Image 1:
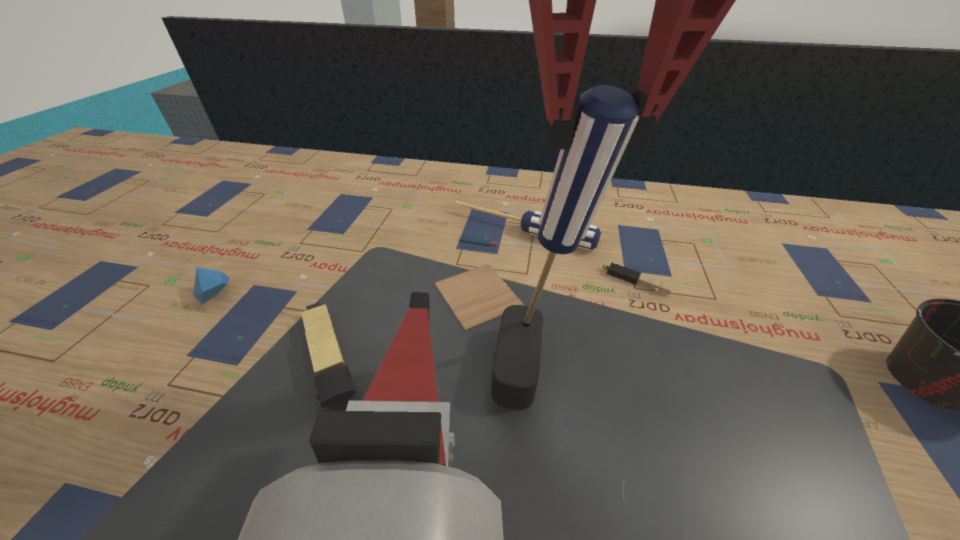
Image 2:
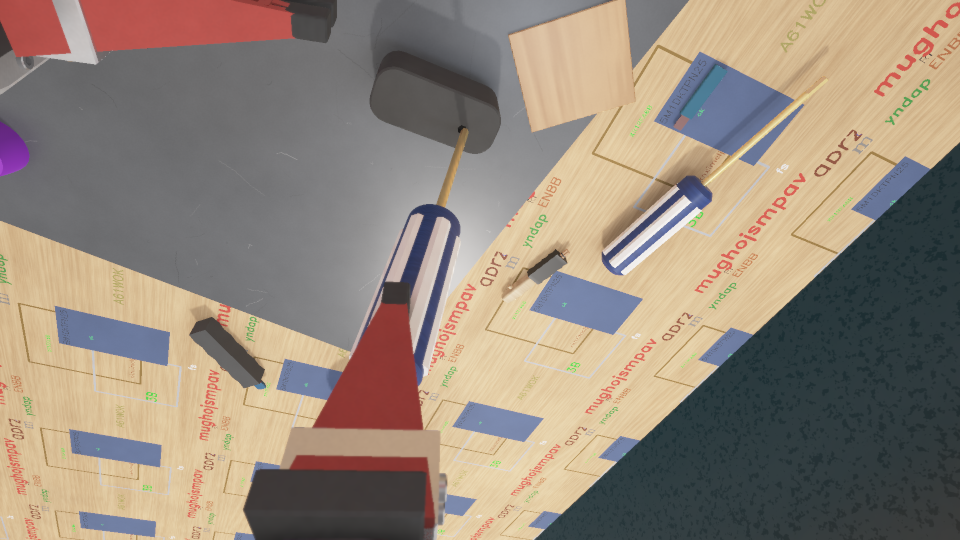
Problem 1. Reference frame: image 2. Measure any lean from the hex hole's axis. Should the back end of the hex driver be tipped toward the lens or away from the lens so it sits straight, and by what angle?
Toward the lens, 3°

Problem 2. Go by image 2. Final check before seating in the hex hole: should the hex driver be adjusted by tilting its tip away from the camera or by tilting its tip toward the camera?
It should be adjusted by tilting its tip 3° away from the camera.

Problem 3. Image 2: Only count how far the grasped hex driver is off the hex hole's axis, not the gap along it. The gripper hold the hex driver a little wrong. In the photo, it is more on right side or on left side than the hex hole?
Right side

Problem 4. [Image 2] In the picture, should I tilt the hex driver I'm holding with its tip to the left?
Yes
